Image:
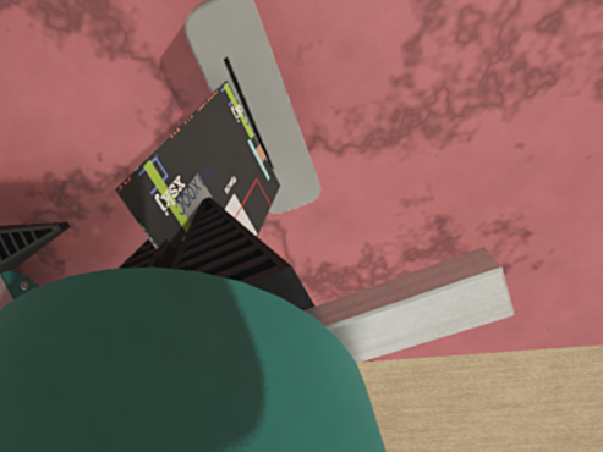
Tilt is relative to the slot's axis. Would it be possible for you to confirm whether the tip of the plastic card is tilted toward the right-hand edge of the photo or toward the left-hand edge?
It is tilted toward the right-hand edge.
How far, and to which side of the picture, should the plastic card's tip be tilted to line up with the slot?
19.3° to the left
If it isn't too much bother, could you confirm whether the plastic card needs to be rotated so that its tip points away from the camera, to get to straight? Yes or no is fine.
Yes
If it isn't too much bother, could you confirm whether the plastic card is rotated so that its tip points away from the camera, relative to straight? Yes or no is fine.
No
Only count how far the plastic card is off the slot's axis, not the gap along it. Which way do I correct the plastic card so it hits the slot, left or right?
left
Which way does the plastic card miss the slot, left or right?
right
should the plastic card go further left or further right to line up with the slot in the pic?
further left
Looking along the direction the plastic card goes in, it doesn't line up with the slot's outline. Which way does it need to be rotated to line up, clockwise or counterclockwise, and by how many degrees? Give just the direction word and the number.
clockwise 5.1
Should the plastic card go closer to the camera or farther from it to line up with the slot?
Closer
